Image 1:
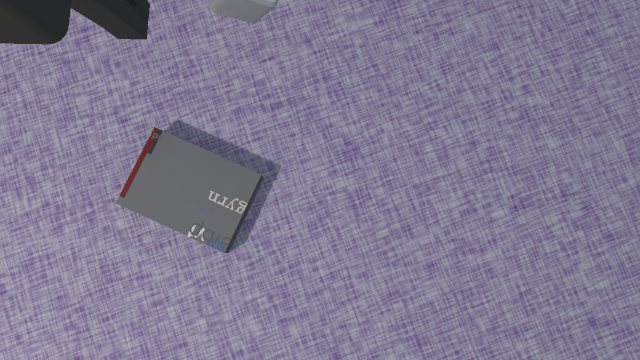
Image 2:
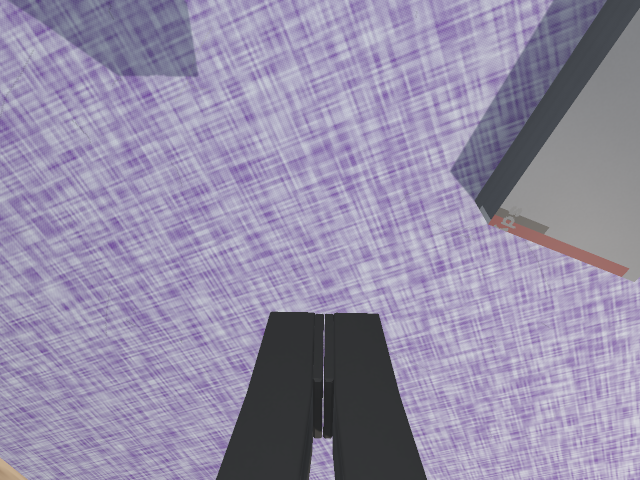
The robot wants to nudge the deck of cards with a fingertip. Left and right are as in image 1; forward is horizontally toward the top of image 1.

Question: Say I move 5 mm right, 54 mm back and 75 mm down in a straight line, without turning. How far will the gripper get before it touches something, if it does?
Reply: About 71 mm
